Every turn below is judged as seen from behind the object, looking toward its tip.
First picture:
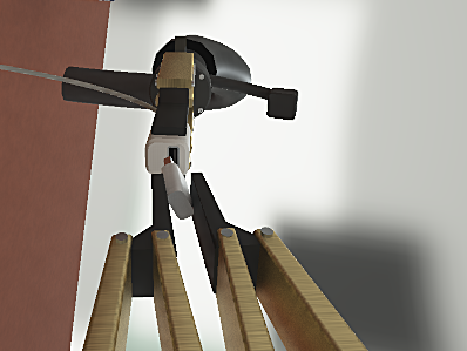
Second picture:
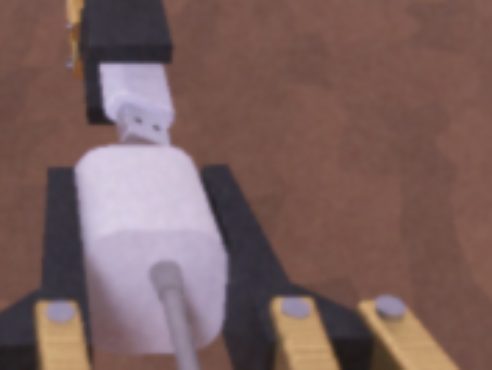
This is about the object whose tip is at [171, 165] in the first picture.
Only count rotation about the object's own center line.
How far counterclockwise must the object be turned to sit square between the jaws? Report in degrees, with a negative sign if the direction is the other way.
-28
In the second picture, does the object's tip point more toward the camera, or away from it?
toward
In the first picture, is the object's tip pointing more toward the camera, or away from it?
away
